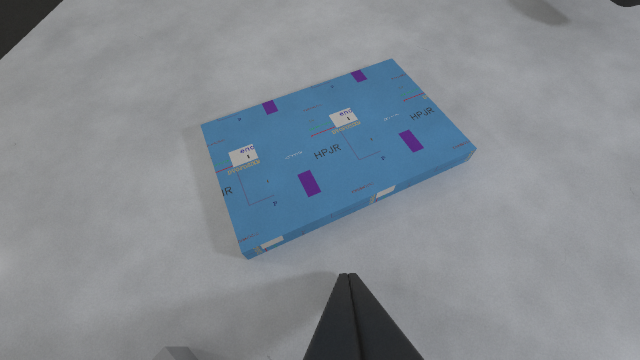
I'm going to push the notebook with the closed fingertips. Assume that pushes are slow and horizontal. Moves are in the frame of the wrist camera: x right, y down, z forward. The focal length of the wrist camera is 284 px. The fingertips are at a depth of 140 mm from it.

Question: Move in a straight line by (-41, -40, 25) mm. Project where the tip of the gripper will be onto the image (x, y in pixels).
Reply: (272, 196)

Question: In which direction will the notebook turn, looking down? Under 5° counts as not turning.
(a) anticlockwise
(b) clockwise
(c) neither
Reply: b

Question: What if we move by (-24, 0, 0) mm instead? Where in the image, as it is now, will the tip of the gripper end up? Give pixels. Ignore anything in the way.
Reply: (298, 281)

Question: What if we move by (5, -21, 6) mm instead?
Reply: (355, 236)
